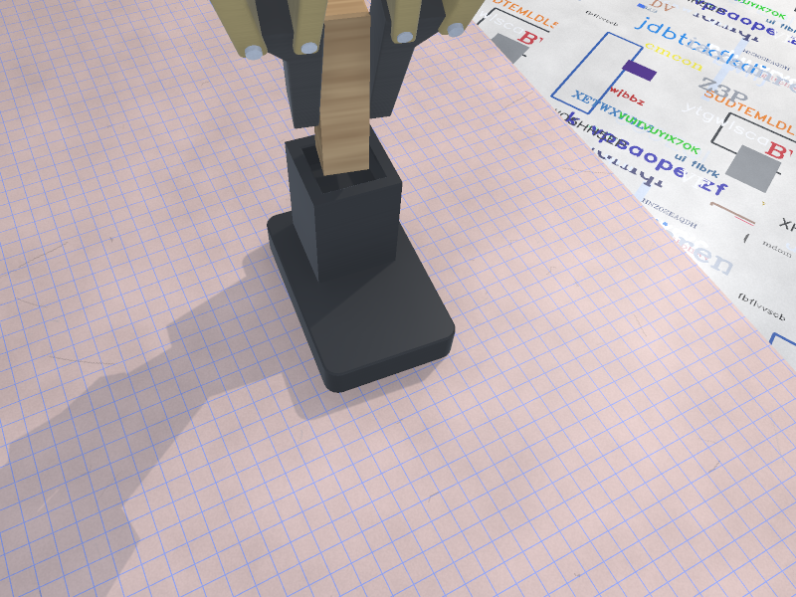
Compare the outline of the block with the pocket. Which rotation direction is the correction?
Counterclockwise

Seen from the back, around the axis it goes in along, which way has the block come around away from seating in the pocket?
Clockwise

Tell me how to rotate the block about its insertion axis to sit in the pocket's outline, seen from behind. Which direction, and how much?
Counterclockwise, 8 degrees

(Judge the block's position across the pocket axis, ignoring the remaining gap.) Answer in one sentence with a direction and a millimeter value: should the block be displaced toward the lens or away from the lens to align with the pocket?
It should be displaced 0.8 mm toward the lens.

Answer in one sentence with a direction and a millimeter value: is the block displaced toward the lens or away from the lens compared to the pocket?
It is displaced 0.8 mm away from the lens.

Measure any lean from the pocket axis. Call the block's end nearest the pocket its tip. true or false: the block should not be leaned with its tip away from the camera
false
